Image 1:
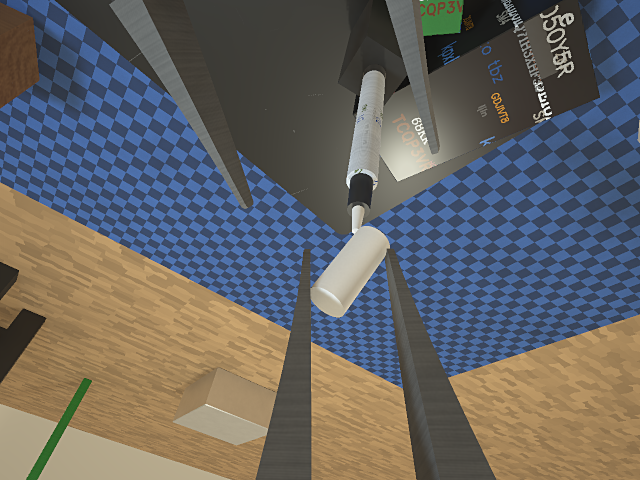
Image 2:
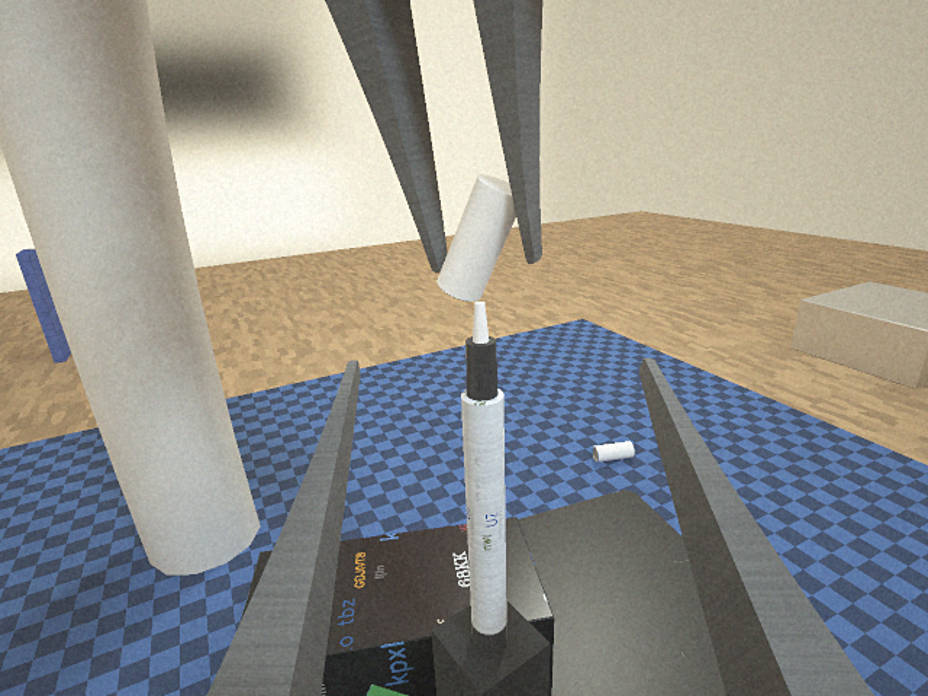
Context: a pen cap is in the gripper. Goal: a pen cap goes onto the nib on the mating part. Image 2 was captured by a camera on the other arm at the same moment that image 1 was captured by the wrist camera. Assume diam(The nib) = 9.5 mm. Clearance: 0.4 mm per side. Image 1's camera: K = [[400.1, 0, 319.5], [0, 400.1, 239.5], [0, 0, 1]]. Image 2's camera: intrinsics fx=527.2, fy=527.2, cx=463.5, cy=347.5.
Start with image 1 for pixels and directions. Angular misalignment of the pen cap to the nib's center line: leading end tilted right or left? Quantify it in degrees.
Right, 25°
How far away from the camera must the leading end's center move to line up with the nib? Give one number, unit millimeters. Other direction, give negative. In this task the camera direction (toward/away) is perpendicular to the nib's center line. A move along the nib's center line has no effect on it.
-0.5
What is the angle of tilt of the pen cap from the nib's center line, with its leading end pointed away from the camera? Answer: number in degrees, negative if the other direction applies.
-1
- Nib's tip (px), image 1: (355, 231)
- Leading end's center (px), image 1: (373, 240)
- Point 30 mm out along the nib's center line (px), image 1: (347, 300)
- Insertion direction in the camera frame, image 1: [0.14, -0.72, 0.68]
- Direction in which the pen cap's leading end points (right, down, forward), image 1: [0.55, -0.62, 0.56]
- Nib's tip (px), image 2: (479, 302)
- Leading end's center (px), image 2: (458, 289)
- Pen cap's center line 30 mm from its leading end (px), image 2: (500, 187)
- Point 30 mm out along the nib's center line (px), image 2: (476, 189)
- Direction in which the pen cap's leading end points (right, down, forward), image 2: [-0.35, 0.79, 0.50]
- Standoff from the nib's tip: 3.2 mm
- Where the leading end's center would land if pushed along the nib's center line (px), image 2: (459, 300)
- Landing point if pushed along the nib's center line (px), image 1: (373, 233)
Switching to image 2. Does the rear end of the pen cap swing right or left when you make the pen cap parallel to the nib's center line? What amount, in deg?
Left, 23°
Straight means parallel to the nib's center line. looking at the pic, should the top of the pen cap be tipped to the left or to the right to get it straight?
left
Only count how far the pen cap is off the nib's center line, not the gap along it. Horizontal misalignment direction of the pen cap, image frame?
left
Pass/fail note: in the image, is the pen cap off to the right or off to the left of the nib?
Off to the left
